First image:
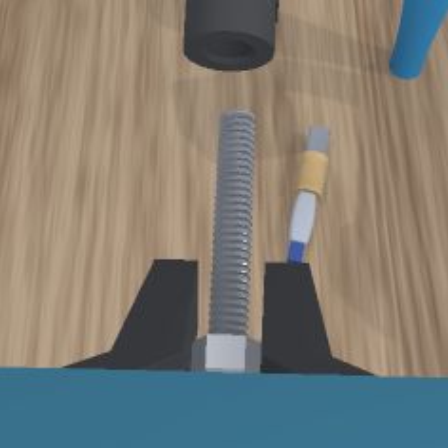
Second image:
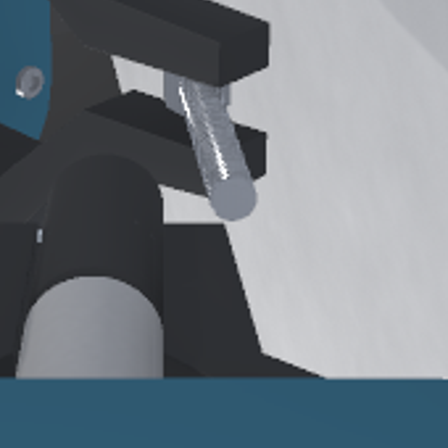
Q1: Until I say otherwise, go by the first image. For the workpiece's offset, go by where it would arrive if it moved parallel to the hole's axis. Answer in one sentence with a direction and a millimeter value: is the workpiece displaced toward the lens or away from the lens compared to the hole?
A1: It is displaced 13 mm away from the lens.
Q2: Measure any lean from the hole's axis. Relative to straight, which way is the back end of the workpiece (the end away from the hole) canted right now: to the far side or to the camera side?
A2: Camera side
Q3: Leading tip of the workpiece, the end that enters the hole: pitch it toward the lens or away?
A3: Toward the lens
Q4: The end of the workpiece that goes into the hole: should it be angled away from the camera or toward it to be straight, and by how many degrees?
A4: Toward the camera, 5.3°
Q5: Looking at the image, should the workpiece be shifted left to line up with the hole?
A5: Yes
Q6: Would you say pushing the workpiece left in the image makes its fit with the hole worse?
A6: No
